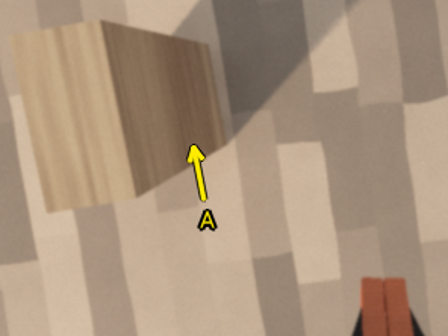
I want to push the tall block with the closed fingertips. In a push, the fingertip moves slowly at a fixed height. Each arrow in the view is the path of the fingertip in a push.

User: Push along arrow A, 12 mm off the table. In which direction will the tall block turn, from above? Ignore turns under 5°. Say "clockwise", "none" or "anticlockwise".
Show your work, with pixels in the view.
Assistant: The push goes from (203, 198) to (193, 147).
In the view, it goes mostly up.
The center of mass is at (149, 106). Projected to the push's height, it's at (185, 100).
The push's line passes through the center of mass.
Pushing up, through the center of mass, slides it with almost no turn.
Answer: none
